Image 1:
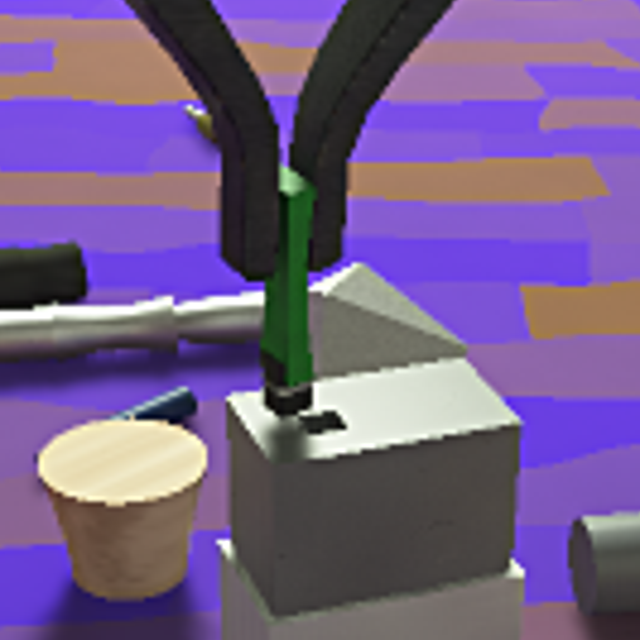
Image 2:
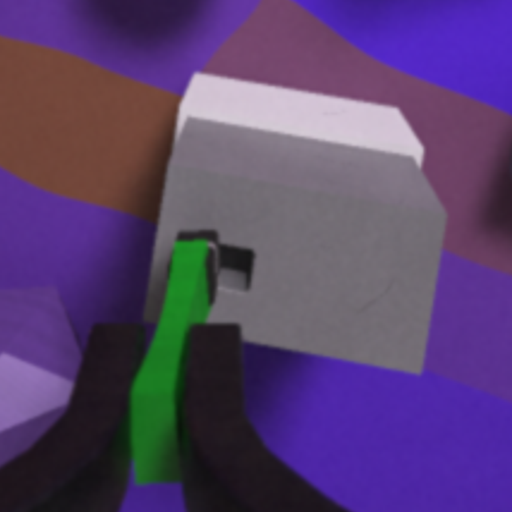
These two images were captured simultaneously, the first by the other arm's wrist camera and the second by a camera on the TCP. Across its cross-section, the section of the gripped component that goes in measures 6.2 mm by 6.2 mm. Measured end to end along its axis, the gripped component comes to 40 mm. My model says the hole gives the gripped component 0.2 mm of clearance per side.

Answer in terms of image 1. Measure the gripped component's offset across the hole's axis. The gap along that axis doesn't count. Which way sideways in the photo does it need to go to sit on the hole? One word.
right
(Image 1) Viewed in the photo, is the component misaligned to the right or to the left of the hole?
Left
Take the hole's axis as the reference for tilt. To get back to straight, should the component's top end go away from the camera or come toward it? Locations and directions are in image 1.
Away
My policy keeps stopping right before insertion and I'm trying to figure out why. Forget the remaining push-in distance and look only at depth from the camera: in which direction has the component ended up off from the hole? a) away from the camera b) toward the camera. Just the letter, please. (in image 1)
a
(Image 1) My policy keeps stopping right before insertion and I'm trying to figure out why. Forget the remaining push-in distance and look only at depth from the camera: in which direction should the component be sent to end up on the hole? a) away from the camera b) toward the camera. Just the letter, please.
b
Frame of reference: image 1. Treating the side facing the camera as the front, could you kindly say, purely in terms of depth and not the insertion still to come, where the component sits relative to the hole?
Behind it
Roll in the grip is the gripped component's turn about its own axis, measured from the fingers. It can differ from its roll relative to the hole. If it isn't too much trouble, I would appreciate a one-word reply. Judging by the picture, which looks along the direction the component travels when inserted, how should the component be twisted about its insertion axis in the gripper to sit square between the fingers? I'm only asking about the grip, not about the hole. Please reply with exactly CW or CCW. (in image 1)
CW
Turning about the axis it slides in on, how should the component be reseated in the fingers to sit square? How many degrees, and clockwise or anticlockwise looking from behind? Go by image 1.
5.1 degrees clockwise
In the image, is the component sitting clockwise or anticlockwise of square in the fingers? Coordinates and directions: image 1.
anticlockwise
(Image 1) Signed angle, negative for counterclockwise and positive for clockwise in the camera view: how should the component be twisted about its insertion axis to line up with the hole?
14.1°
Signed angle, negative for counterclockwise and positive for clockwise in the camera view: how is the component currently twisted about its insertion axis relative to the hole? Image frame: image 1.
-14.1°
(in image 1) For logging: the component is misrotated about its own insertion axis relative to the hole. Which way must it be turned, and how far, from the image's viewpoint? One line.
clockwise 14.1 degrees
